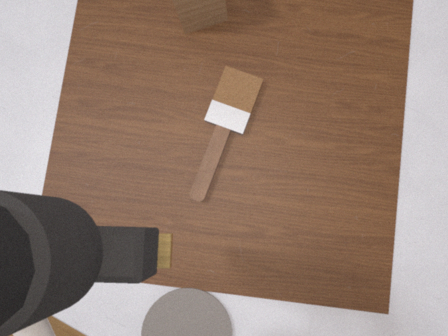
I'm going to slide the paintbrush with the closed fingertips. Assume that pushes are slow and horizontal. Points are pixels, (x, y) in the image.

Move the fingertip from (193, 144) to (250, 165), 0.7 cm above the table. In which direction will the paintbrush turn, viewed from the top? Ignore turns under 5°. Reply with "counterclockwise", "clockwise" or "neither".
counterclockwise
